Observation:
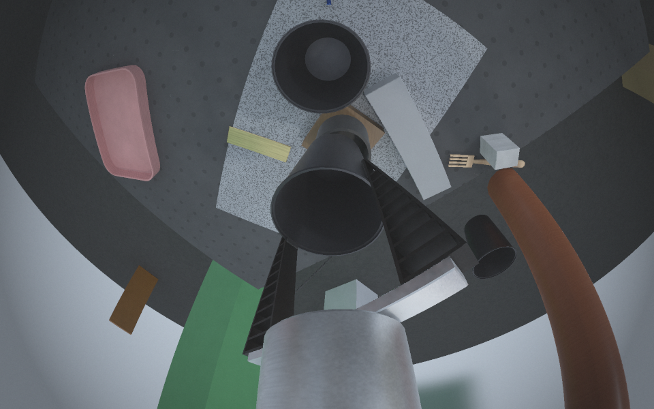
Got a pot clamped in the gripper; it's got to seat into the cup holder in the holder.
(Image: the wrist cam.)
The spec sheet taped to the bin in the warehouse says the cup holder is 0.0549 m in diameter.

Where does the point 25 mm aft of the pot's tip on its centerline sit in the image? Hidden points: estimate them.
[332, 172]

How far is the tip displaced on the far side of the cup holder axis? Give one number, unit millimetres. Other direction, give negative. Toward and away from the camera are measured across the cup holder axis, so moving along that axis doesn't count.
-4.0

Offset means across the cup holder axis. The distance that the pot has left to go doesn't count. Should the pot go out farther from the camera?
Yes

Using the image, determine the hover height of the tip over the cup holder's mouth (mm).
15.4

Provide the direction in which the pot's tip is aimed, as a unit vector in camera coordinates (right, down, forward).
[0.07, -0.62, 0.78]

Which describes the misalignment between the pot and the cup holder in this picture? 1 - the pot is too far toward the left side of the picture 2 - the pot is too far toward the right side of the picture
1

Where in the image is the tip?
[334, 158]

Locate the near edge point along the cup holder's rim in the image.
[343, 131]

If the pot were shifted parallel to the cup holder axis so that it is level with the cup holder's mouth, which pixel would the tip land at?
[334, 151]

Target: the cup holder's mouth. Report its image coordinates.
[341, 155]

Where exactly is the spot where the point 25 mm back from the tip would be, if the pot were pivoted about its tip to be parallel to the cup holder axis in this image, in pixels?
[332, 172]

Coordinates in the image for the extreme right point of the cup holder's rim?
[368, 158]
